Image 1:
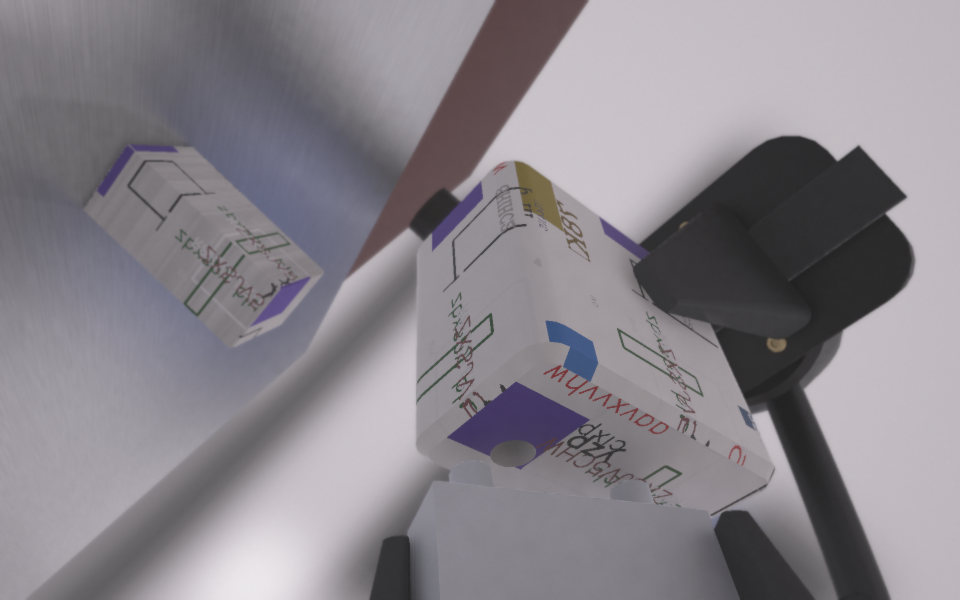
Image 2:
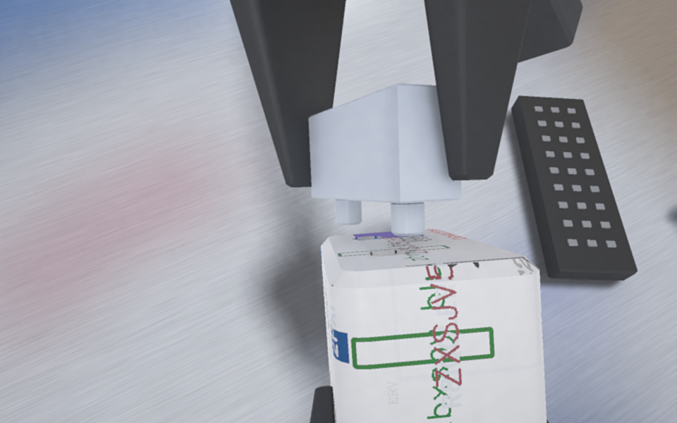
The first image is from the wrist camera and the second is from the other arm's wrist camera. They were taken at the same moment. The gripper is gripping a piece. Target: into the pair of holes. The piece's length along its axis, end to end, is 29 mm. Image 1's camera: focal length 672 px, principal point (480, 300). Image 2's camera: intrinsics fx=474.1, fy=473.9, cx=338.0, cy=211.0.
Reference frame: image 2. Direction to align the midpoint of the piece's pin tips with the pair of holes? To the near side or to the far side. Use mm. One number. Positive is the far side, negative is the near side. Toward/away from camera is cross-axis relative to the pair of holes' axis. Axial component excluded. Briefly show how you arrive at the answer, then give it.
Image 2: leading end at (375, 228), pair of holes at (375, 244)
Image 1: leading end at (552, 479), pair of holes at (574, 481)
Let g be the gap along the axis, d the offset away from image 2's camera, and s the offset to the right in image 2
s ≈ 0.2 mm
In image 2 it looks 3.7 mm out along the axis: 0.99 g + 0.12 d = 3.7
In image 1 it looks -0.8 mm out along the axis: 0.85 g - 0.45 d - 0.27 s = -0.8
Solving: g = 2.9 mm, d = 7.1 mm
=> -7.1
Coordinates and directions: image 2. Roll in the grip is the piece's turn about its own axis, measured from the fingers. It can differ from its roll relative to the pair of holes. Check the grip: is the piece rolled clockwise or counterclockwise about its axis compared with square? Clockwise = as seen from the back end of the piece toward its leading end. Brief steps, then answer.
Across its leading end, its midline runs from (362, 229) to (387, 227)
Square in the fingers, that would run from (365, 230) to (384, 227)
So it's rolled about 19° clockwise
=> Clockwise
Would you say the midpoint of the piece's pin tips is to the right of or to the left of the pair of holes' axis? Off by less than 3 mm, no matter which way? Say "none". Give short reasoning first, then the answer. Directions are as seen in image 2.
Leading end at (375, 228), pair of holes at (375, 244)
Gap along the axis ≈ 2.8 mm
Pushed straight in, it lands at (375, 240)
Its miss has a component of 0.8 px right
Scale that way ≈ 4.42 px/mm
Offset = 0.8 / 4.42 = 0.2 mm
=> none
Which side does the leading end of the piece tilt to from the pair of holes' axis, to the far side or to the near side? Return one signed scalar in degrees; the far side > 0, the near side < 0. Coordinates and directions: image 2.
1
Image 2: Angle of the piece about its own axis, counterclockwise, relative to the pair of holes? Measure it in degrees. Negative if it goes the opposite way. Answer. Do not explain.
20
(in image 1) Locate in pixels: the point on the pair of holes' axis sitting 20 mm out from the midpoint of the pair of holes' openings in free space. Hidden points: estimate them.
(596, 596)
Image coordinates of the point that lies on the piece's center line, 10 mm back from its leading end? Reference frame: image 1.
(564, 536)
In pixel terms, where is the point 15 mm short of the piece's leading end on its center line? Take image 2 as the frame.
(373, 164)
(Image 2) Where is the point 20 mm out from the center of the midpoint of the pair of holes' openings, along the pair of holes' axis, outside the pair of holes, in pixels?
(369, 153)
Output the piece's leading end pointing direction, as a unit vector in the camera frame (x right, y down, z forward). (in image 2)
[0.04, 1.00, 0.07]
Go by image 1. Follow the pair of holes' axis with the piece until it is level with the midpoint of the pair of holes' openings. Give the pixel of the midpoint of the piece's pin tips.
(549, 465)
